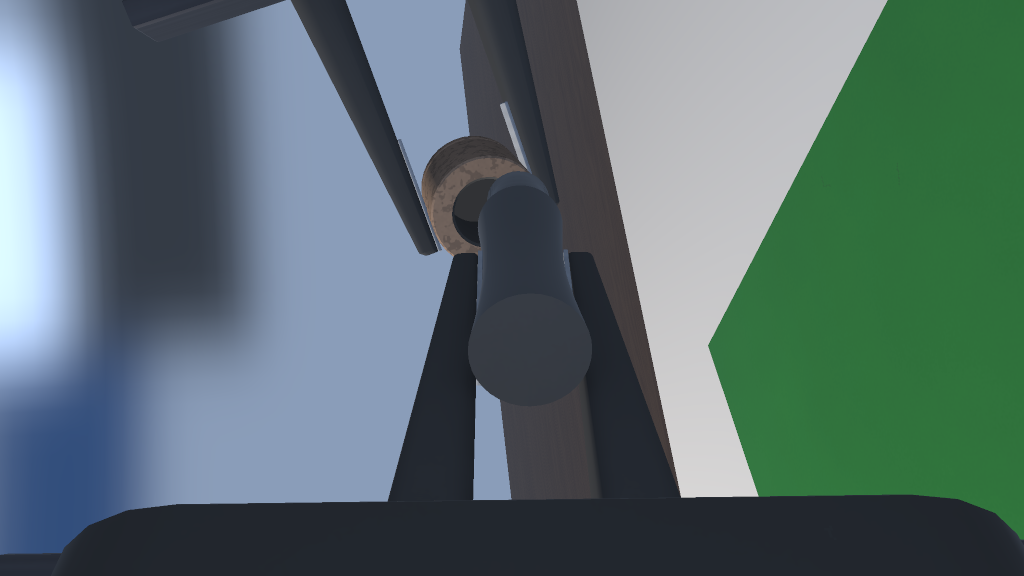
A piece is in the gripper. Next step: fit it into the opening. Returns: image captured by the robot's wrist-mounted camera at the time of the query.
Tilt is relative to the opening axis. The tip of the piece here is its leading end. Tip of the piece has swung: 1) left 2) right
2

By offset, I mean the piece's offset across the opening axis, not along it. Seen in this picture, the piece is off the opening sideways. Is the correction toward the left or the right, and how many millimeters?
Toward the left, 6 mm

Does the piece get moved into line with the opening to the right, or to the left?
left

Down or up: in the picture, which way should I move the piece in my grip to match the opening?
down
